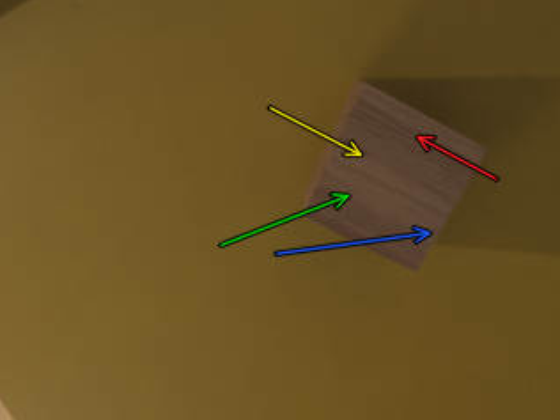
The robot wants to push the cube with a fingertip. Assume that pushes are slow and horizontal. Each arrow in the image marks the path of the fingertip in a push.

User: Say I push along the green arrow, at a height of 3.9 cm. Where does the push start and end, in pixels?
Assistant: From [220, 245] to [347, 195]

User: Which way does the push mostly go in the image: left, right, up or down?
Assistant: right

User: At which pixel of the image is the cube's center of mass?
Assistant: [385, 173]

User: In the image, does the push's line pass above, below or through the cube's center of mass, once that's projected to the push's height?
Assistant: Through it

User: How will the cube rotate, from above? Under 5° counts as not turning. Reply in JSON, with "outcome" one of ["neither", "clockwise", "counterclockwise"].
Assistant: {"outcome": "neither"}
